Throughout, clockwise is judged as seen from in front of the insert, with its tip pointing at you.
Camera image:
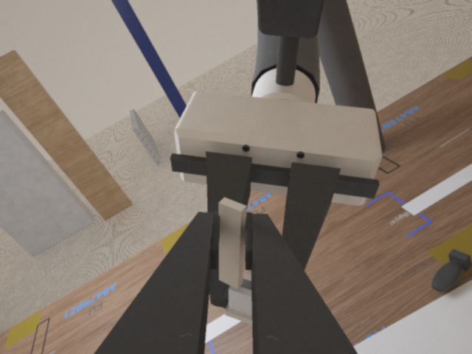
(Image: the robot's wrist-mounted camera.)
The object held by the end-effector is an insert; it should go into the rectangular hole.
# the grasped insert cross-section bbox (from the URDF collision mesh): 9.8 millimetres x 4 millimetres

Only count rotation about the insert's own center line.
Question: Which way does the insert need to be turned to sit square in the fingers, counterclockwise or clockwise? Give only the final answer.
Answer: Clockwise

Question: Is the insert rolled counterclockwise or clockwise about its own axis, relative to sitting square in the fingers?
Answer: Counterclockwise

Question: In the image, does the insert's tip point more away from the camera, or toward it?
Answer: Away
